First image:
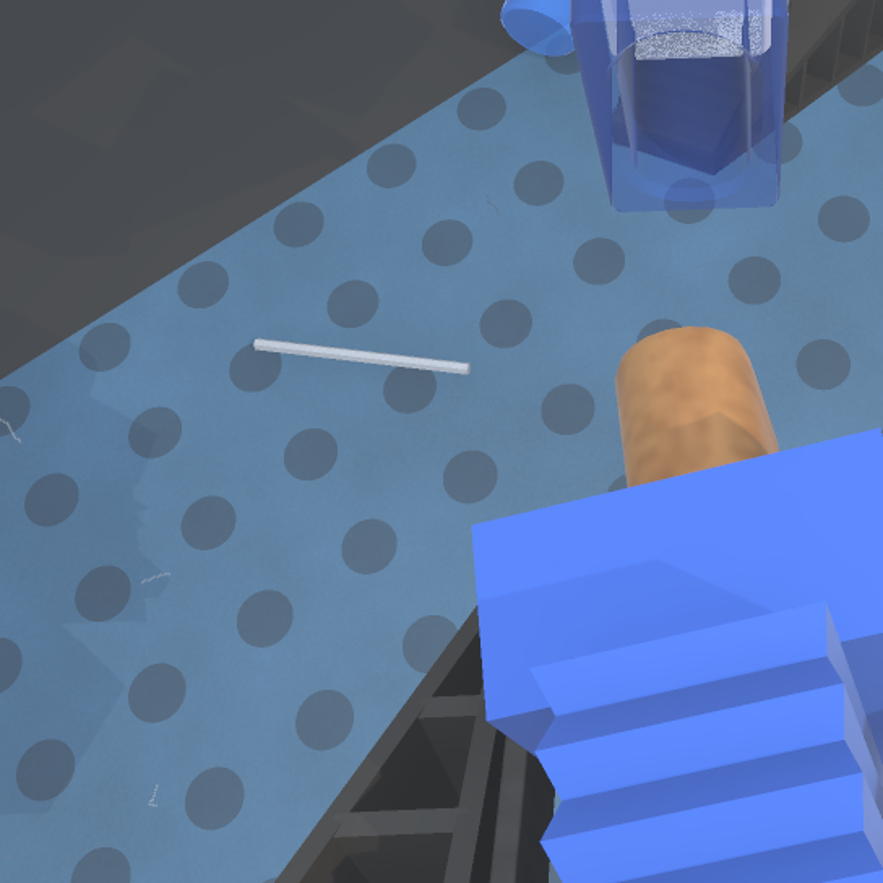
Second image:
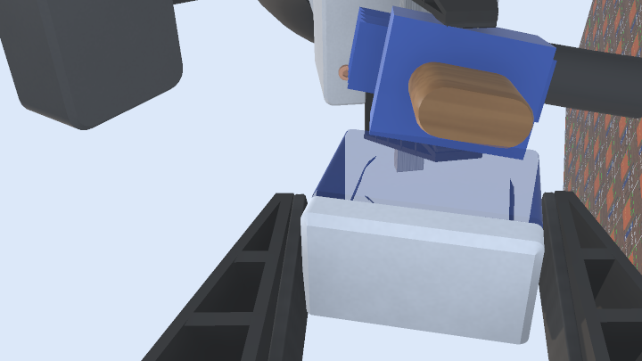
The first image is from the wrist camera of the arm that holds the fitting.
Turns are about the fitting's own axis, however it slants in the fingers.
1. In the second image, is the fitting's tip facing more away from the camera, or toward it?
toward

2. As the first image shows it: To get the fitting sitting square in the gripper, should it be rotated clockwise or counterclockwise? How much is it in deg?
10° clockwise

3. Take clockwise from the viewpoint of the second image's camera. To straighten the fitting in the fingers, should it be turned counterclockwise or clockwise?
counterclockwise

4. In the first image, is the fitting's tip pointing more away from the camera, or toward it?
away
